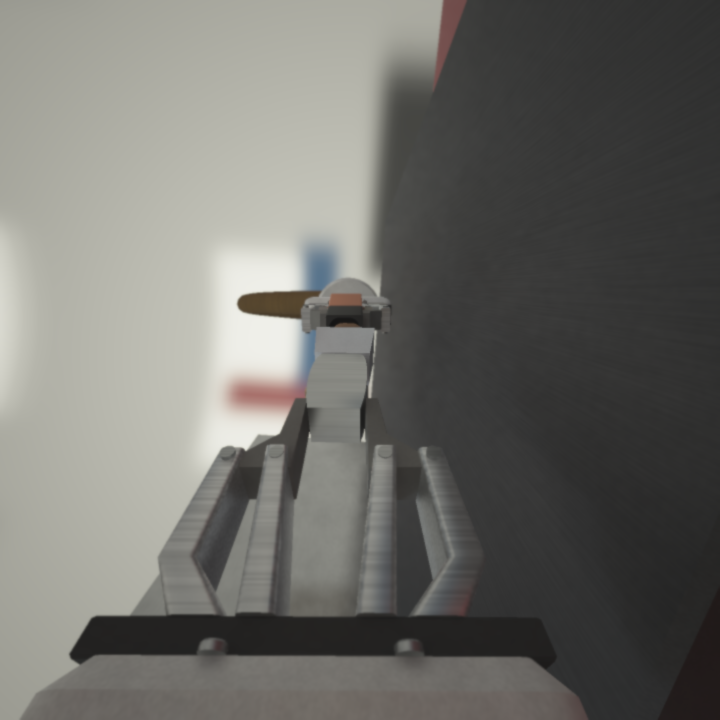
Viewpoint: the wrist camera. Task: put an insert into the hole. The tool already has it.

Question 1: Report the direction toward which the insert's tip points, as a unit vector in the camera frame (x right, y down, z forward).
[0.04, -0.51, 0.86]
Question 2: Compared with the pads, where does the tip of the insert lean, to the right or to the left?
right
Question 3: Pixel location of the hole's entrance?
[344, 328]
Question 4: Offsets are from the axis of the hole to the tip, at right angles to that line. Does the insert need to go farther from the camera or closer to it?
Farther from the camera, by 10 mm.
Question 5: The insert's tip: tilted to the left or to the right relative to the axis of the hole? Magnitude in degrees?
2° right
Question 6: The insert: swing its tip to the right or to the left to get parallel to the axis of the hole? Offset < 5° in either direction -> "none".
none
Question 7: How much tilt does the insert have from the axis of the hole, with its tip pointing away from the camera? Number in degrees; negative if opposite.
0
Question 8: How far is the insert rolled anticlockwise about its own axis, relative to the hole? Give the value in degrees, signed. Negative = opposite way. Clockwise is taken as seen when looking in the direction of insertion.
0
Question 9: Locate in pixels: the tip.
[347, 332]
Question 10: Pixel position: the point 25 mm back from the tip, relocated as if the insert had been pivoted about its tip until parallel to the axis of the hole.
[346, 351]
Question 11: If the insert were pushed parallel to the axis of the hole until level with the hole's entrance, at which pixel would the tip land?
[348, 315]
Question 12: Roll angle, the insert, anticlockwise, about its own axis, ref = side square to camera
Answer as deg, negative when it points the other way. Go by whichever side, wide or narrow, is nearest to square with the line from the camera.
8
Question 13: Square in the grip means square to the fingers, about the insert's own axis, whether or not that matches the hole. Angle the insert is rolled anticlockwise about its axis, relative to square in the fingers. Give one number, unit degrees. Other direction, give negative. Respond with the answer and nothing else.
0
